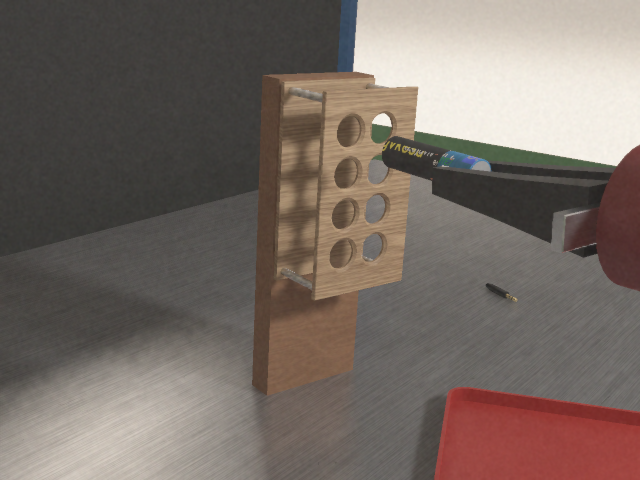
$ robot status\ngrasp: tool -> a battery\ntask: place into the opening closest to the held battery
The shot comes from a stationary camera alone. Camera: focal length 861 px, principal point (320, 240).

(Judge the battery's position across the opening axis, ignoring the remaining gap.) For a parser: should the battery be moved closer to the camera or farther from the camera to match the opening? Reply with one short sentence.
It should be moved farther from the camera.

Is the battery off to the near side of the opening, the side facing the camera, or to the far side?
near

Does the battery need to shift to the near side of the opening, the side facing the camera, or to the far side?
far

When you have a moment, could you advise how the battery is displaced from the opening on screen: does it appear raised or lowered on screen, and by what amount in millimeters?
Lowered, 4.1 mm
